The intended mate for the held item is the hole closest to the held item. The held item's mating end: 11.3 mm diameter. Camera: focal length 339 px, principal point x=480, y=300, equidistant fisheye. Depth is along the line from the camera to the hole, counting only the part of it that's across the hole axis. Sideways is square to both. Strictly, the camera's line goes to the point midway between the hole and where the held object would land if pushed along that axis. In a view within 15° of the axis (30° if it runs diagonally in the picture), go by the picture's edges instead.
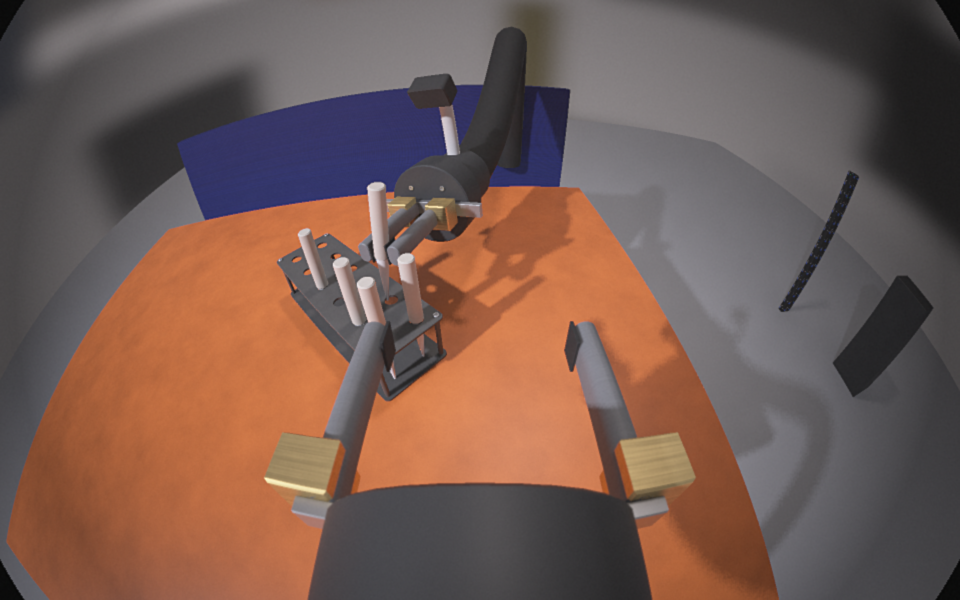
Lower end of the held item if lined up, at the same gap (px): x=391, y=299
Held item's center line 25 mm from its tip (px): x=385, y=279
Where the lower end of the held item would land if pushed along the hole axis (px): x=387, y=300
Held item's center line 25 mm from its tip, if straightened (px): x=382, y=278
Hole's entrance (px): x=391, y=299
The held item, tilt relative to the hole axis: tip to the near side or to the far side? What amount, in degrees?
Far side, 5°
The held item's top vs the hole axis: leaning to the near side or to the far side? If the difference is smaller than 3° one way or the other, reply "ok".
Near side
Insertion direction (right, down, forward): [0.00, 0.73, 0.68]
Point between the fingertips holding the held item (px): x=378, y=254
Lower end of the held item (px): x=387, y=299
